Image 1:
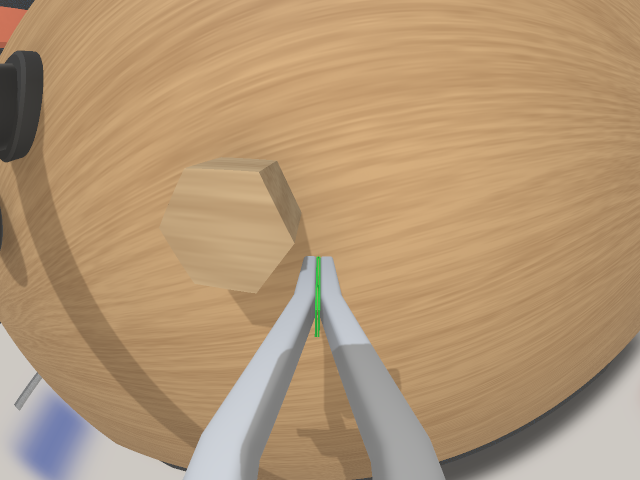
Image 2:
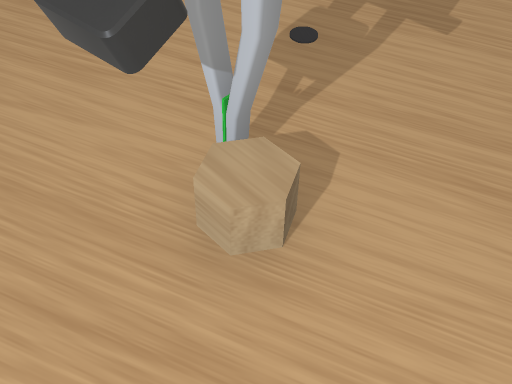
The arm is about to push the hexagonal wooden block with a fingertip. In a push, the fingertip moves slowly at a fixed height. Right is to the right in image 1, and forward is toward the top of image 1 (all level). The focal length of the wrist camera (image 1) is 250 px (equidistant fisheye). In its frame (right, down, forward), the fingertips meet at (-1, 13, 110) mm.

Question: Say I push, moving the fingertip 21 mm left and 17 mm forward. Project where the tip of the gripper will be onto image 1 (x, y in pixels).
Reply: (269, 234)

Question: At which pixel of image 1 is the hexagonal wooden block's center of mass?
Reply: (234, 218)

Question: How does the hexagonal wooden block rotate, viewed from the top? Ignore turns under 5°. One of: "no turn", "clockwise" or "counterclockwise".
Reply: no turn
